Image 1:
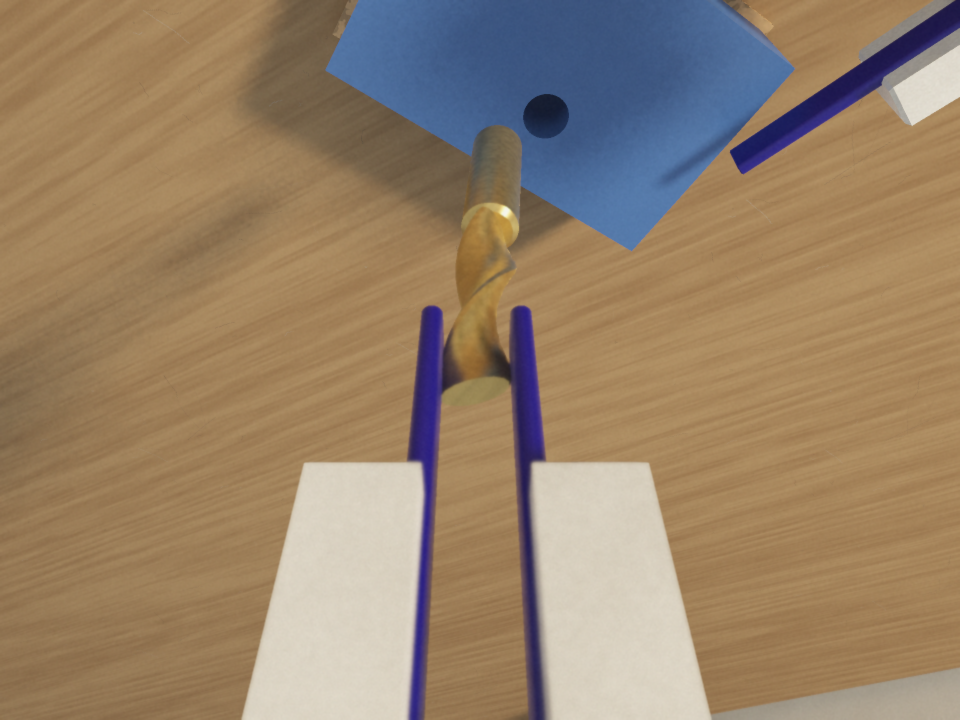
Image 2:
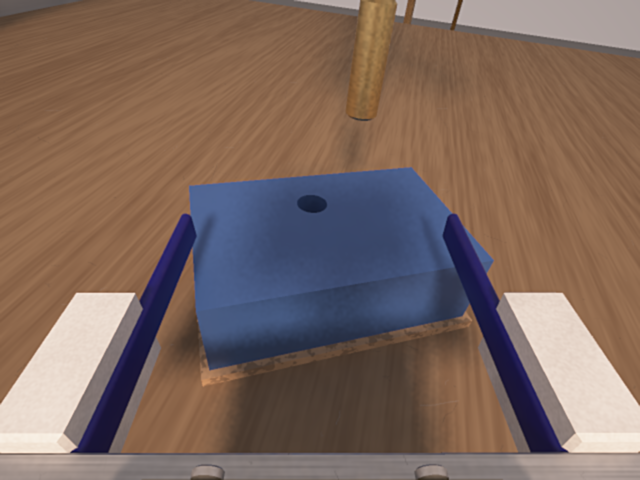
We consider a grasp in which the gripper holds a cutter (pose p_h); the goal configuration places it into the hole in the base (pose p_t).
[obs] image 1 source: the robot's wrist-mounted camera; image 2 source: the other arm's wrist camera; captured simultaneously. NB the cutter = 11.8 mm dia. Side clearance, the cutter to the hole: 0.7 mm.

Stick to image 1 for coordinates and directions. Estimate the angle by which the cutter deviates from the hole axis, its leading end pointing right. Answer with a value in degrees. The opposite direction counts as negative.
2.8
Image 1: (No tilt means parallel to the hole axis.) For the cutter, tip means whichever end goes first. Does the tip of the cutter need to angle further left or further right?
Further left
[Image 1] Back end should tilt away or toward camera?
toward
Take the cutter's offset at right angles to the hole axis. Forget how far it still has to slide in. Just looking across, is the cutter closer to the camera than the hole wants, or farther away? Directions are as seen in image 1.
closer
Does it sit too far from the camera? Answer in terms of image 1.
No.
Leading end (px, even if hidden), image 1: (497, 146)
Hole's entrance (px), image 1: (545, 116)
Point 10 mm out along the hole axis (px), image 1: (547, 131)
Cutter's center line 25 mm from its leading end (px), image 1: (492, 199)
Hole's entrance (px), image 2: (312, 203)
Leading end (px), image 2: (360, 116)
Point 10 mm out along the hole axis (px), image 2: (313, 184)
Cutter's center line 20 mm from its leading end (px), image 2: (369, 58)
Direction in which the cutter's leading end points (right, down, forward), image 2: [-0.09, 0.78, 0.62]
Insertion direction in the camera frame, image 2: [-0.08, 0.74, 0.66]
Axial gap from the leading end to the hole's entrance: 38.1 mm
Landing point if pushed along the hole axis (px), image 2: (347, 199)
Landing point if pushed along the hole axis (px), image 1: (497, 88)
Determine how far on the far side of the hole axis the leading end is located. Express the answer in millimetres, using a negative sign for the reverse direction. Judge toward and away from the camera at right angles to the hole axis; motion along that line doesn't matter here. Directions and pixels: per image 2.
6.6
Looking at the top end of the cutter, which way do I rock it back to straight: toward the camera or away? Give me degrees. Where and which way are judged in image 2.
Toward the camera, 3.3°
